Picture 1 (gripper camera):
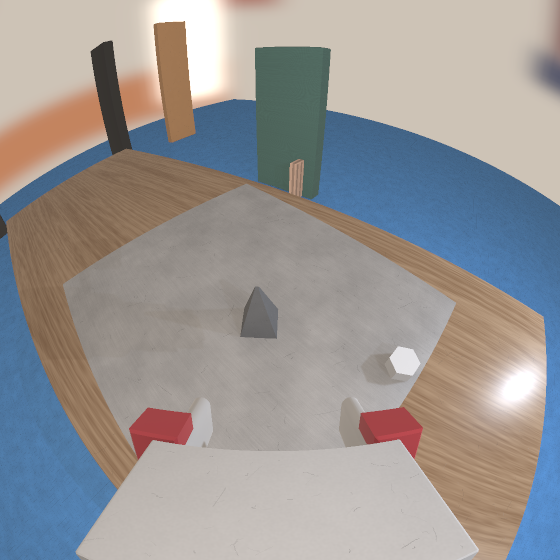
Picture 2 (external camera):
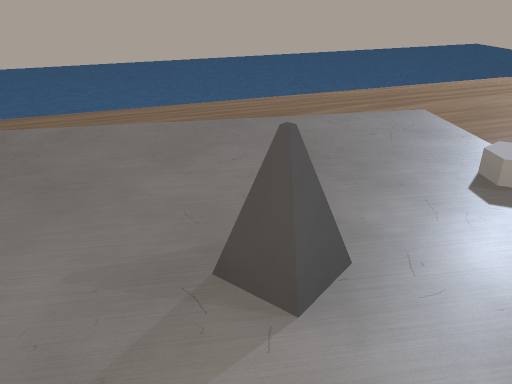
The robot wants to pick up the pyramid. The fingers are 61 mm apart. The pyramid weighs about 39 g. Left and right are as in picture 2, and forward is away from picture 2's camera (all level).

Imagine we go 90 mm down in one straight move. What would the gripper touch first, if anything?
Nothing
